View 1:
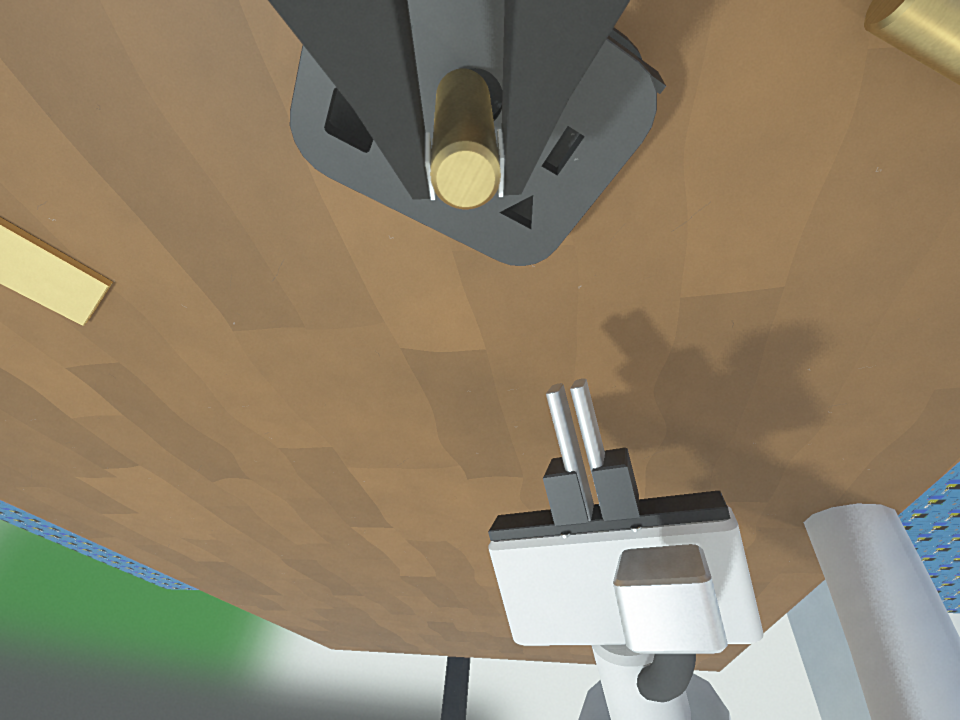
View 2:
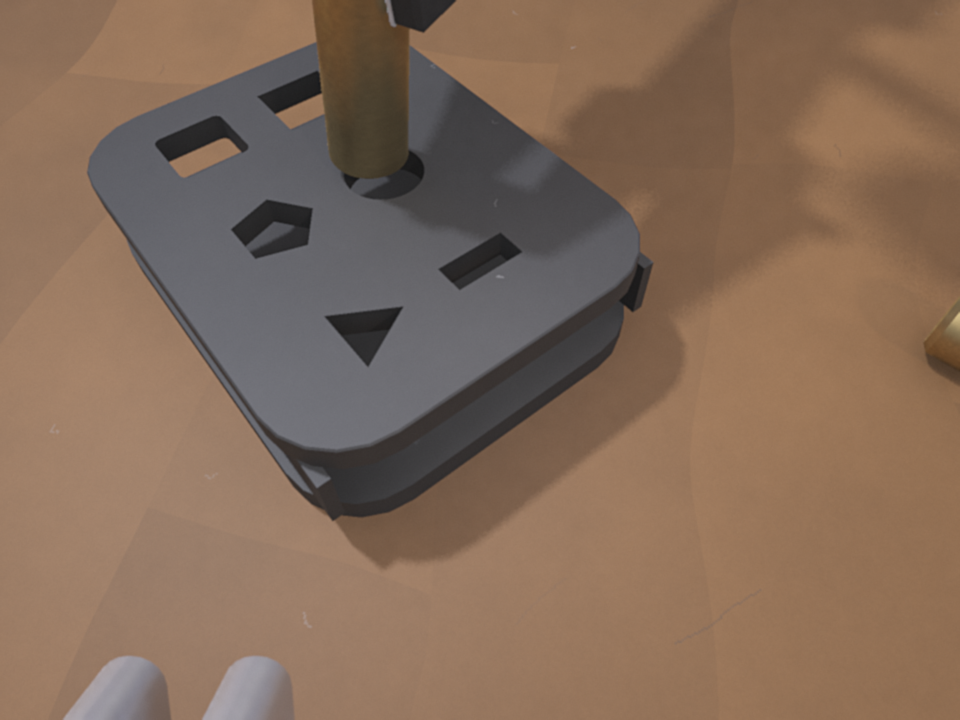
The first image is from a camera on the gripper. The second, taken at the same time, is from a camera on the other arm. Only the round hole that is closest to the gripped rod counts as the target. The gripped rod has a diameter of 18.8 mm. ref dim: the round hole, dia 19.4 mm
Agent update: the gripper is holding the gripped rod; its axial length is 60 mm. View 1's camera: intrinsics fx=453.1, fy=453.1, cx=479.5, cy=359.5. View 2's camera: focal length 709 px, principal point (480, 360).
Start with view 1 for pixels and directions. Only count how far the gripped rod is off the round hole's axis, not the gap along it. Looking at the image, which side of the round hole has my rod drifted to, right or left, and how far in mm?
Left, 4.7 mm

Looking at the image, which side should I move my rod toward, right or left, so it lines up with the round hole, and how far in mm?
Right, 4.7 mm

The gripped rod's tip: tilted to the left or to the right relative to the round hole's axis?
left

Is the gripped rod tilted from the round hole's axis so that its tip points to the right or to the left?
left

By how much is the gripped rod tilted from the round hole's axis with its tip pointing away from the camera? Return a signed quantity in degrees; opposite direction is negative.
+2

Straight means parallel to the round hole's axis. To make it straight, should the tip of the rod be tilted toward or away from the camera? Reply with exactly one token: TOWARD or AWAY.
TOWARD

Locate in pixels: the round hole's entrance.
(476, 99)

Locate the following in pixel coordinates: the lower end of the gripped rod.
(462, 97)

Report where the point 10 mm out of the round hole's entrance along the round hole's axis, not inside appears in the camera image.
(473, 110)

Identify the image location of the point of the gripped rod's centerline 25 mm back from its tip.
(463, 126)

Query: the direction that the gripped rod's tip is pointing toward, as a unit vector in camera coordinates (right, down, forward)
[-0.04, -0.75, 0.66]

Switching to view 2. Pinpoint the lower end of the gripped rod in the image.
(369, 156)

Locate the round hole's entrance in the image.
(384, 171)

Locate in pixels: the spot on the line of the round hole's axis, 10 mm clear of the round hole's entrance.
(378, 137)

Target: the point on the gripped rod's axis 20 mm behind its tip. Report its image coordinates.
(365, 84)

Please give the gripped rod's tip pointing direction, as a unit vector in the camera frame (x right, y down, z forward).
[-0.09, 0.53, 0.84]

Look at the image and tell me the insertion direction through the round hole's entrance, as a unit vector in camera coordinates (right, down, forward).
[0.01, 0.57, 0.82]

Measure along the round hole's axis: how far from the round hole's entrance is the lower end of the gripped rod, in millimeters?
2.3 mm

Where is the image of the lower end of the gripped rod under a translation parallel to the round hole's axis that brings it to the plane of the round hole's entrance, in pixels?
(370, 163)

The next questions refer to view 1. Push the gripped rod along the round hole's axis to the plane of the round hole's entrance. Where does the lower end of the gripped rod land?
(463, 95)

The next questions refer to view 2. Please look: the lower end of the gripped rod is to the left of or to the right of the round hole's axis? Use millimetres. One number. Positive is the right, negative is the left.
-3.0

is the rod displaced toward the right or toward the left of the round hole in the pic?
toward the left
